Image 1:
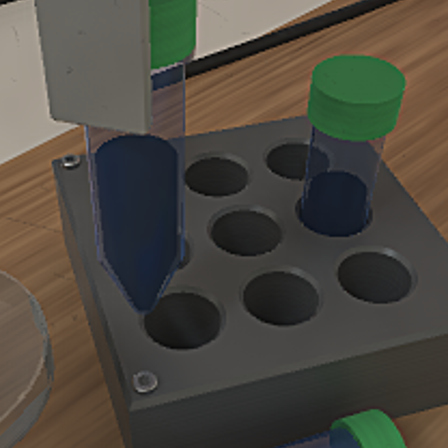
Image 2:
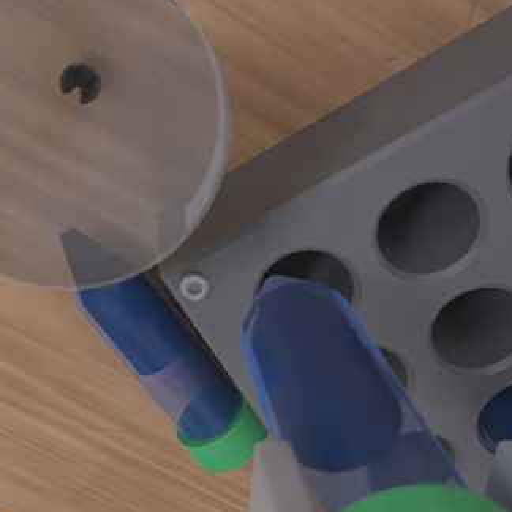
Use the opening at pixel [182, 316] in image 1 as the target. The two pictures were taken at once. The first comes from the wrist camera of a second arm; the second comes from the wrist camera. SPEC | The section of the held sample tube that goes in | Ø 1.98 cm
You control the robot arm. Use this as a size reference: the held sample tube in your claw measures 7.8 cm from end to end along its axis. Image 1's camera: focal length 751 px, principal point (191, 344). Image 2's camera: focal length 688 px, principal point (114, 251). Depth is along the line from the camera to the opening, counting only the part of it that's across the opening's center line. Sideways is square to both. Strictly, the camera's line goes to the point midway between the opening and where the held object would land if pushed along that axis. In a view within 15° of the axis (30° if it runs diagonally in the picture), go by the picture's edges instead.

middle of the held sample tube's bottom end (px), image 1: (143, 308)
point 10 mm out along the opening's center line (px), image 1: (182, 289)
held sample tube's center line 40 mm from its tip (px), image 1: (136, 169)
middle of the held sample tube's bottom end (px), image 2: (276, 286)
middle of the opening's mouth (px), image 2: (306, 296)
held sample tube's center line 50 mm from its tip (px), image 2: (357, 459)
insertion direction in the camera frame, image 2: [0.05, -0.41, 0.91]
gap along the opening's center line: 10.1 mm
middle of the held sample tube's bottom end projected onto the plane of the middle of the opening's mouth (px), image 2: (268, 264)
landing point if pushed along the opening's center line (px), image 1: (145, 335)
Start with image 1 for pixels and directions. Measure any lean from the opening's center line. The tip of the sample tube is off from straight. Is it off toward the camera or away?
toward
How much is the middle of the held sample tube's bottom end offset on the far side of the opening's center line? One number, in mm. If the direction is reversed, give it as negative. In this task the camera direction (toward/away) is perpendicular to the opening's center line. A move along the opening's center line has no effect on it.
-5.9
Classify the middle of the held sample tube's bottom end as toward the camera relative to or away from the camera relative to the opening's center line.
toward
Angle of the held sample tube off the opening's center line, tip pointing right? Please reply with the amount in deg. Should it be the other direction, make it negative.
-1
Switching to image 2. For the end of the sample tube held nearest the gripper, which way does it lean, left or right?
right
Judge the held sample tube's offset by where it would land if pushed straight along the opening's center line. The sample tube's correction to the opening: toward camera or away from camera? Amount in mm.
Away from camera, 10.3 mm.
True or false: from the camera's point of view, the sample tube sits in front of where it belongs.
True
